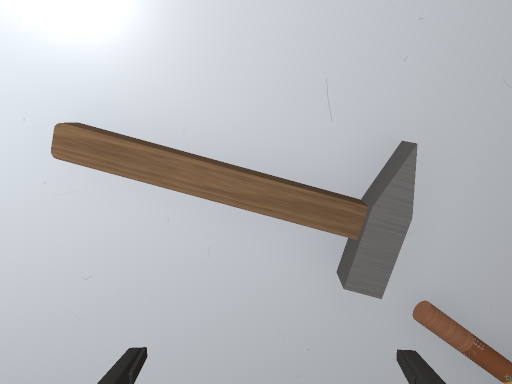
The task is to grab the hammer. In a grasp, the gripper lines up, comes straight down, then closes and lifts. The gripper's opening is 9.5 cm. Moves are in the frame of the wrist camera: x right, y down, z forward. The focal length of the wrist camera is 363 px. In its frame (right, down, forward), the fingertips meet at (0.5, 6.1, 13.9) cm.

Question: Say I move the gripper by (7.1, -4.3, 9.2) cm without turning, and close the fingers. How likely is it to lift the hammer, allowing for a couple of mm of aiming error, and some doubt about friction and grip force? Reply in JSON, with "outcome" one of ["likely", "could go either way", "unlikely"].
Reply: {"outcome": "likely"}

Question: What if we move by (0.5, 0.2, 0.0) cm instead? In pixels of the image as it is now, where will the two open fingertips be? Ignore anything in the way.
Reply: (161, 355) and (410, 358)

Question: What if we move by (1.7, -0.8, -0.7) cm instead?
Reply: (188, 337) and (451, 340)

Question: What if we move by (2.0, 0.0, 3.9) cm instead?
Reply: (212, 317) and (407, 318)

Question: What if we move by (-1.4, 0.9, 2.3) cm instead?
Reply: (131, 348) and (343, 350)

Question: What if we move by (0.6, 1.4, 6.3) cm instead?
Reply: (191, 327) and (362, 329)

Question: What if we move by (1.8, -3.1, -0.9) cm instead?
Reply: (191, 275) and (457, 276)
